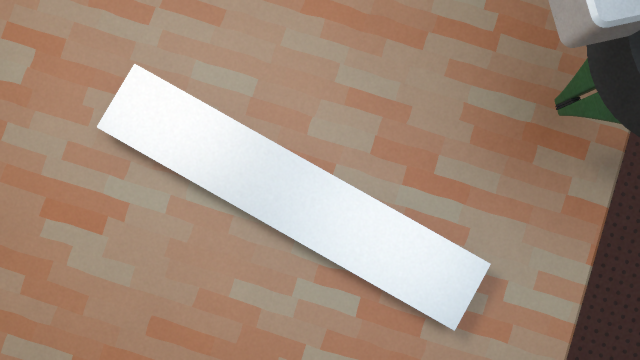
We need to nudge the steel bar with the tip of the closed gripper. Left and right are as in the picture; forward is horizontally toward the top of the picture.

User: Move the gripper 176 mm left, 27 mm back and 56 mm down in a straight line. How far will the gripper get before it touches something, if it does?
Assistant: About 163 mm
